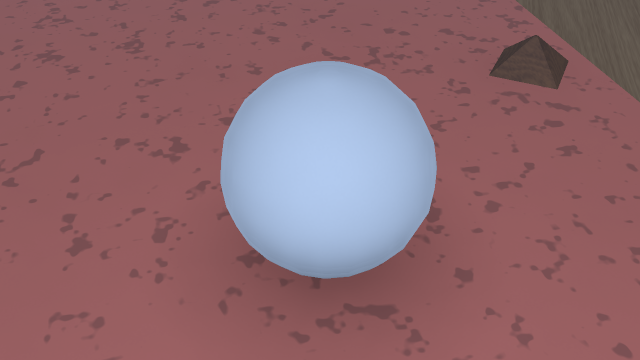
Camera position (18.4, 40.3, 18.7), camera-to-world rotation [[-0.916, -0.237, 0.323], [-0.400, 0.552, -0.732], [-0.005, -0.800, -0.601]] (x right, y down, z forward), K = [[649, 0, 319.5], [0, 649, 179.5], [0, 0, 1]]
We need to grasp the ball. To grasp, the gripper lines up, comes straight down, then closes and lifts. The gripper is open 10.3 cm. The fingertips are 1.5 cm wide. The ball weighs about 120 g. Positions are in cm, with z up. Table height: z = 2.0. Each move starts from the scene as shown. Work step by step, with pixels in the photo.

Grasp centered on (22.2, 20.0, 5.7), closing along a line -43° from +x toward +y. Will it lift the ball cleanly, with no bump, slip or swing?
Open fingertips: (382, 71) and (540, 214)
Their height above the table: 3.7 cm
Way in: clear.
Between the pads: nothing. They close 0.5 cm to the side of it.
Answer: No.

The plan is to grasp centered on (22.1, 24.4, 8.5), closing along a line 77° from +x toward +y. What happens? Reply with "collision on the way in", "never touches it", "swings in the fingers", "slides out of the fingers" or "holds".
Open fingertips: (319, 222) and (497, 63)
Their height above the table: 6.5 cm
Way in: clear.
Between the pads: nothing. They close 0.3 cm to the side of it.
Answer: never touches it
